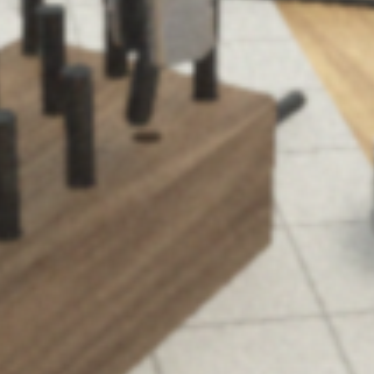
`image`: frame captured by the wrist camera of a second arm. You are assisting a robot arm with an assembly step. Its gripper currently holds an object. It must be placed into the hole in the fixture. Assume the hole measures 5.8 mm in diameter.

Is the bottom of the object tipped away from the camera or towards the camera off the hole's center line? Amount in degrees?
Unclear from this view: somewhere between 21 degrees towards and 9 degrees away. I'd look again from closer, or from another side.
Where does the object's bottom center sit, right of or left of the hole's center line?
Left
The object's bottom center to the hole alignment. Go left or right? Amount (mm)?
2 mm right
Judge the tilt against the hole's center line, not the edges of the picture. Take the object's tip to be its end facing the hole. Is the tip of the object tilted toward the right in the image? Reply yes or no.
no
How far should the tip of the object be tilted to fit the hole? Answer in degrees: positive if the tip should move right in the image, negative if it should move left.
+10°
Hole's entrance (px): [146, 137]
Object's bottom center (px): [136, 126]
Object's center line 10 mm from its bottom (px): [145, 77]
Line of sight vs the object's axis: 66 degrees
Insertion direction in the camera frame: [0.00, 0.93, 0.38]
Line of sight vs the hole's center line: 64 degrees
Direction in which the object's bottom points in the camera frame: [-0.17, 0.92, 0.34]
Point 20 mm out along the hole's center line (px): [145, 37]
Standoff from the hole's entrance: 3 mm
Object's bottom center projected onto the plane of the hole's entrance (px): [136, 139]
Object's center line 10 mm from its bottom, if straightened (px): [135, 76]
